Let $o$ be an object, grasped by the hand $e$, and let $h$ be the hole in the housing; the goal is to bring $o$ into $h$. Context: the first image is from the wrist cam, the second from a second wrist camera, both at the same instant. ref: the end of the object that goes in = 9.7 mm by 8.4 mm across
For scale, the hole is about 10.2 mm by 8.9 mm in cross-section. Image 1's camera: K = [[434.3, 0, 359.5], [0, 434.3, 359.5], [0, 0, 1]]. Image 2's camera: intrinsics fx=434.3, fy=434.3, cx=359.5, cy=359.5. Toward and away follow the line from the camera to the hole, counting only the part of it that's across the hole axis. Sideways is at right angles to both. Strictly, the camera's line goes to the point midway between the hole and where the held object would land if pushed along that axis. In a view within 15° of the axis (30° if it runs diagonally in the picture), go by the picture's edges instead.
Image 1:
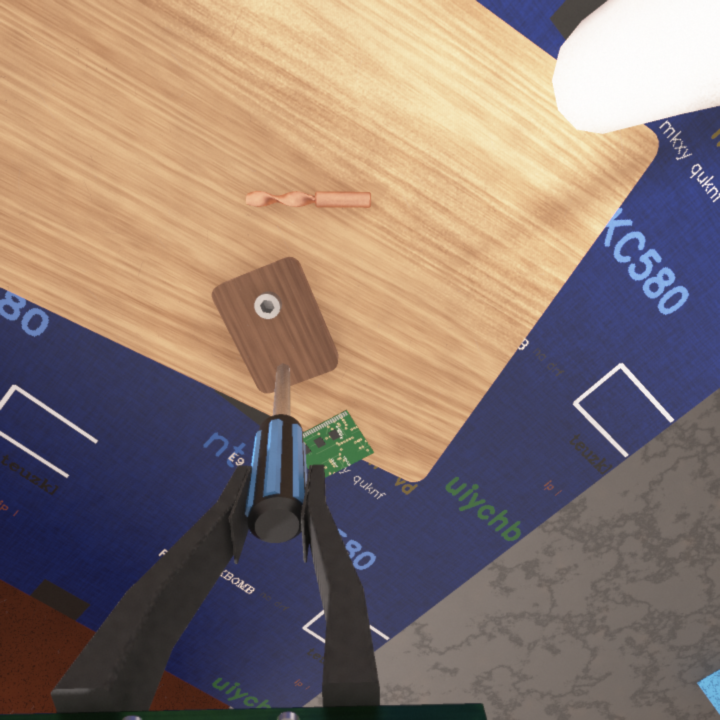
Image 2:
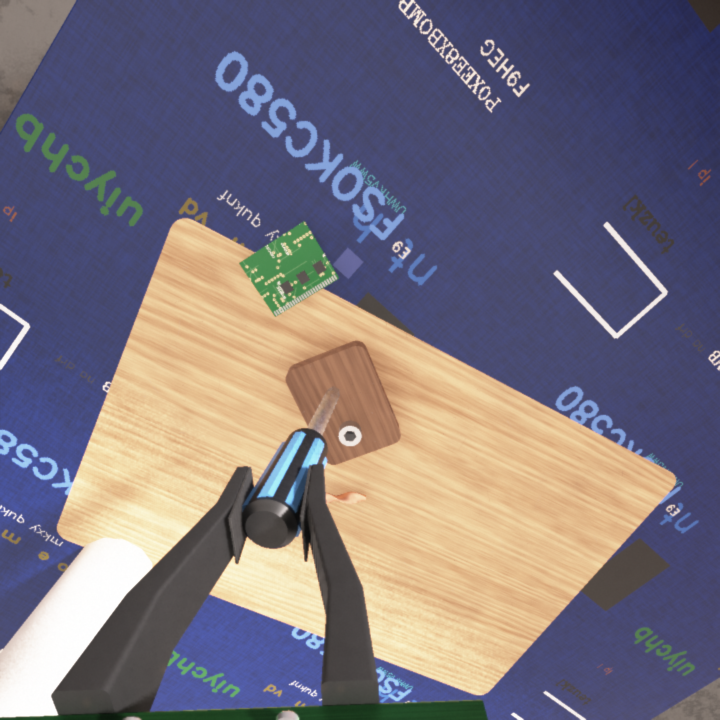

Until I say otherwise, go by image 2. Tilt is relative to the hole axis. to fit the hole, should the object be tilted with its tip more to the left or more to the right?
left
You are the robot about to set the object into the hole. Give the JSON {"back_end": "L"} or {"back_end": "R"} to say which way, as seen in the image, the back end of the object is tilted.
{"back_end": "L"}
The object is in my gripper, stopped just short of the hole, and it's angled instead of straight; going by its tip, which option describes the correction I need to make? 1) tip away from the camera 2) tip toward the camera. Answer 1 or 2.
2
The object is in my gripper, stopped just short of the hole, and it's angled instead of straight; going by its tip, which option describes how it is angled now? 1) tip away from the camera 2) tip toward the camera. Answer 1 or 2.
1
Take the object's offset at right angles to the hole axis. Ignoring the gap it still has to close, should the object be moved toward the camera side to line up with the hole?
No
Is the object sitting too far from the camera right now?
No
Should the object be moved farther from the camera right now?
Yes
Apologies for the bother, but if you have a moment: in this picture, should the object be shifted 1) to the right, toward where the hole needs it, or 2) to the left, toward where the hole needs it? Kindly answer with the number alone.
1
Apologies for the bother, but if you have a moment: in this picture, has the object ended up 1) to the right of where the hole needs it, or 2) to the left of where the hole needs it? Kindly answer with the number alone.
2
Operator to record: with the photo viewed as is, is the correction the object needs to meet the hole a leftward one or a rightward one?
Rightward
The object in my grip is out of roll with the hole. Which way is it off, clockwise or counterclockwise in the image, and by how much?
Clockwise, by 20°.
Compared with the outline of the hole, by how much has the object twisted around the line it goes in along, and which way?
Clockwise, 20°.
